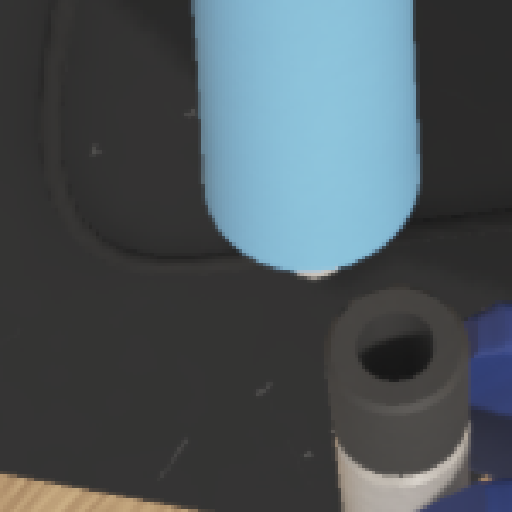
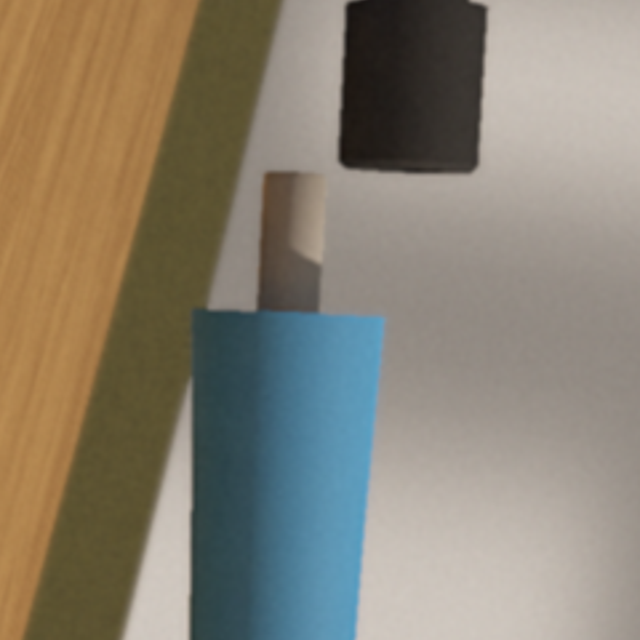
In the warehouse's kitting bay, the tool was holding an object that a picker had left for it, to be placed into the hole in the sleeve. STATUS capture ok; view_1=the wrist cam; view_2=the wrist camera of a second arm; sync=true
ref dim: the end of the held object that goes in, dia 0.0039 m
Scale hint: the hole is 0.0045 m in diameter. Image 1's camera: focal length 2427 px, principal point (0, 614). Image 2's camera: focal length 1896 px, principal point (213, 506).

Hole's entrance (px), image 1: (395, 346)
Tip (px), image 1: (314, 249)
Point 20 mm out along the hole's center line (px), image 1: (384, 167)
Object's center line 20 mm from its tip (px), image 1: (305, 58)
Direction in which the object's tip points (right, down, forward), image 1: [0.14, 0.34, 0.93]
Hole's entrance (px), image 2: (407, 171)
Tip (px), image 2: (294, 173)
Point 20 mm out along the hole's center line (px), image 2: (388, 513)
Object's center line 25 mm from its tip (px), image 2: (274, 583)
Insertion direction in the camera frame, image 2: [0.04, -0.99, -0.13]
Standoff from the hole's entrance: 0.2 mm
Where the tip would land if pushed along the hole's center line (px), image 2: (294, 169)
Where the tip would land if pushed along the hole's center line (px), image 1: (314, 251)
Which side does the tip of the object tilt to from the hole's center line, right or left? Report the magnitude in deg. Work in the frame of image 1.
Left, 2°
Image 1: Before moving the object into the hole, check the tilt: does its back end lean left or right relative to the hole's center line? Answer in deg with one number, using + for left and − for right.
-2
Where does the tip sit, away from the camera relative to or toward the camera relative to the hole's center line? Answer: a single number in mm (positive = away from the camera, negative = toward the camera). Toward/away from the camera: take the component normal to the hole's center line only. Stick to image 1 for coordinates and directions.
+6.7
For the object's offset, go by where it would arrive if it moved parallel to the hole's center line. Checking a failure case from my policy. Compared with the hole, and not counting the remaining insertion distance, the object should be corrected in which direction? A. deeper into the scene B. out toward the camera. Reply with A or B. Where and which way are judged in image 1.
B
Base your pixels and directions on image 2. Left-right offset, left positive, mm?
6.6 mm
